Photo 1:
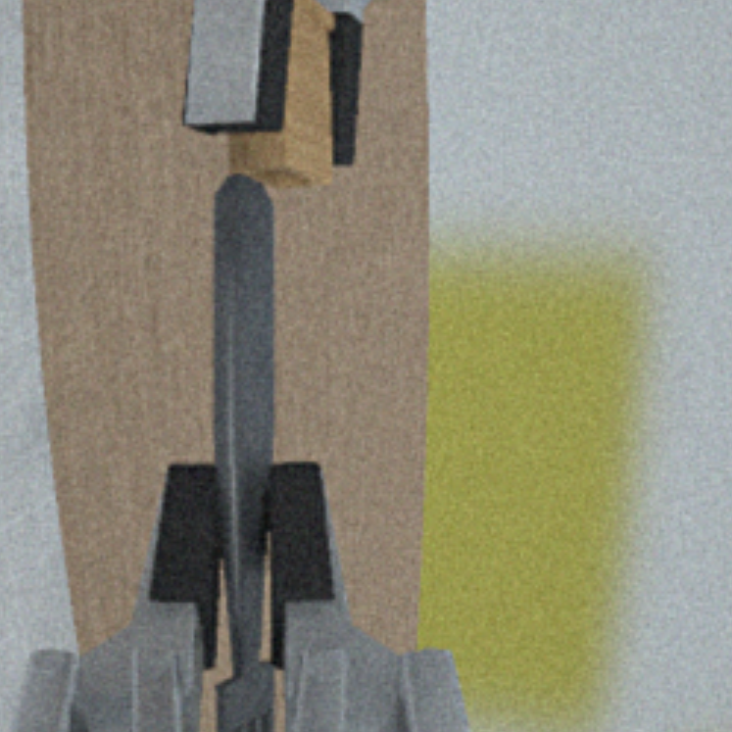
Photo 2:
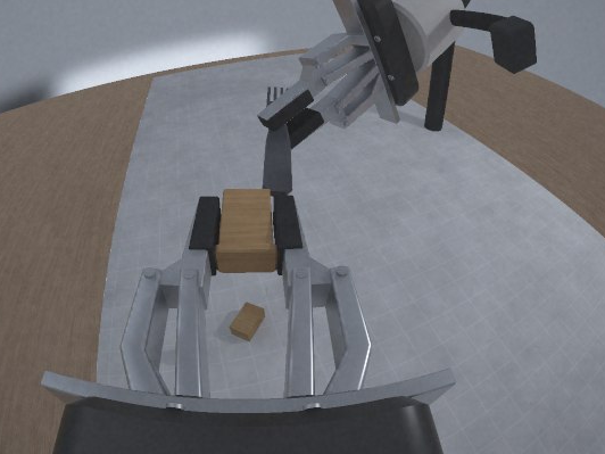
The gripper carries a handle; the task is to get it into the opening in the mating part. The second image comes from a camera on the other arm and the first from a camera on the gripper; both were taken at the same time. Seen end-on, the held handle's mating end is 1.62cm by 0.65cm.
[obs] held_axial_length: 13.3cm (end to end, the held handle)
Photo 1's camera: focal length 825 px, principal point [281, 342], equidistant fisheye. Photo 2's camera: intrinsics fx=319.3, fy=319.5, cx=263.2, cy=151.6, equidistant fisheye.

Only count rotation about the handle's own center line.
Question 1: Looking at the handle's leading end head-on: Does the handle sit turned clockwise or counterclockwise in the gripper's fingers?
Clockwise
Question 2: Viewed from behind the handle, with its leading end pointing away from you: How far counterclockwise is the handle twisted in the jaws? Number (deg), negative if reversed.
30
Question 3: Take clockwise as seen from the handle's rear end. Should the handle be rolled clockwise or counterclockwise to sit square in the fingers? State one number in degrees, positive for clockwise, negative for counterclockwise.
30
